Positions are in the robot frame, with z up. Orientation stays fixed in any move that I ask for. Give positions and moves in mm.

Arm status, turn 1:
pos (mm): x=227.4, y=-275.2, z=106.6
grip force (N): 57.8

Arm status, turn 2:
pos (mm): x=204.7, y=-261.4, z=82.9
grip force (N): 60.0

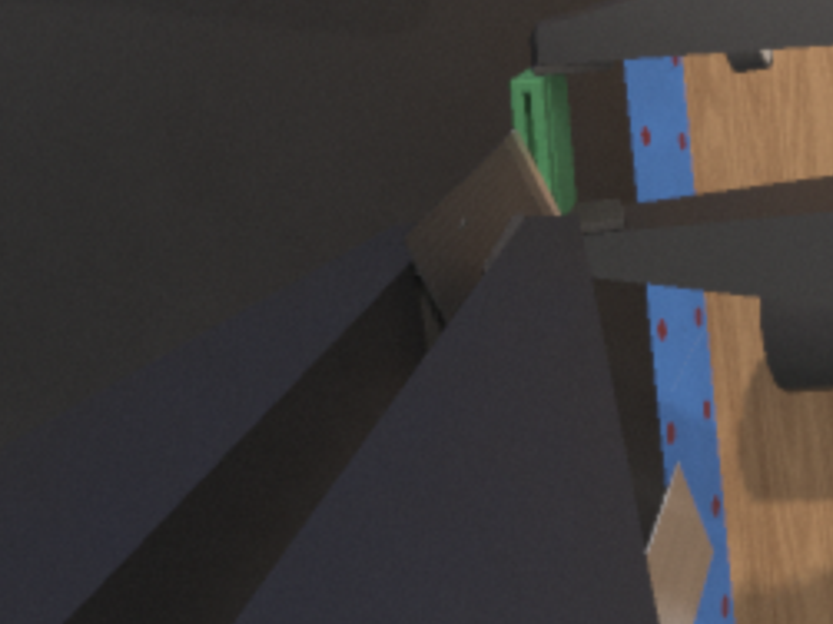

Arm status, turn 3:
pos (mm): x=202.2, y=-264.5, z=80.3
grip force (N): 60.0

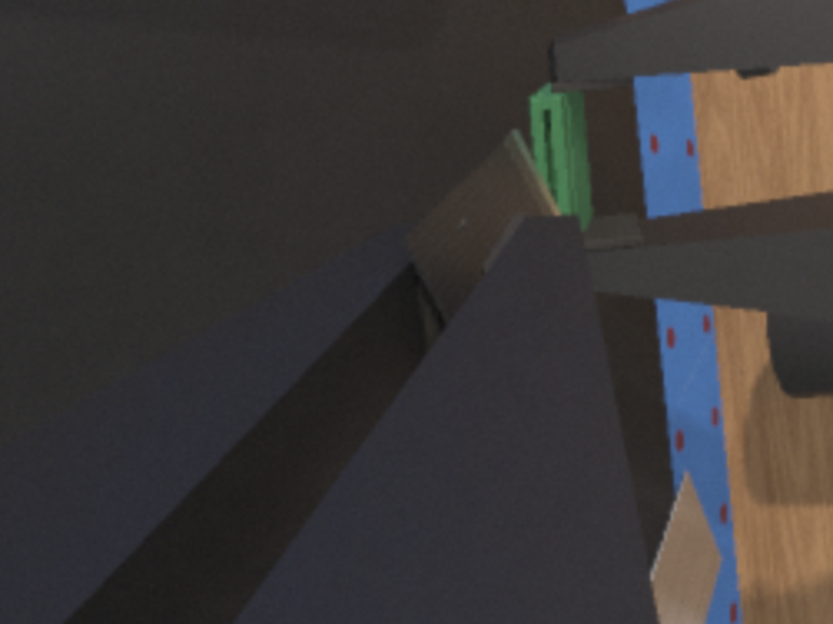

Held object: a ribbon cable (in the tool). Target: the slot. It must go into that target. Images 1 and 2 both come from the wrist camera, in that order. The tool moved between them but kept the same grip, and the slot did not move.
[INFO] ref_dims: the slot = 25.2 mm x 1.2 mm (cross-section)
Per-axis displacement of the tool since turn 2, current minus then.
x=-2.5, y=-3.1, z=-2.6
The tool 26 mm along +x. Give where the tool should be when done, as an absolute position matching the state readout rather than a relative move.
x=228.2, y=-264.5, z=80.3
